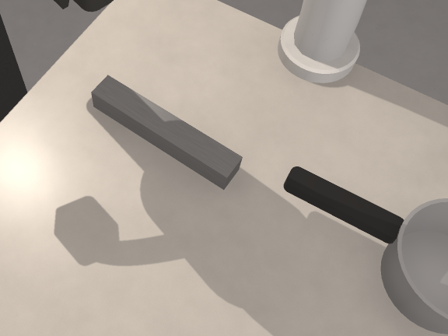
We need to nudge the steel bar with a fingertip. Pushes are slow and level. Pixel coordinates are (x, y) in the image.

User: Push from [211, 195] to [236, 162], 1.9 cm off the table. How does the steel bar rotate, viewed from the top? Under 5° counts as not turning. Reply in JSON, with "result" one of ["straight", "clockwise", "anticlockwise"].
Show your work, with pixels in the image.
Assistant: In the image, it goes mostly up.
The center of mass is at [163, 130].
The push's line passes right of the center of mass.
Pushing up, right of the center of mass, turns it counterclockwise.
Answer: {"result": "anticlockwise"}
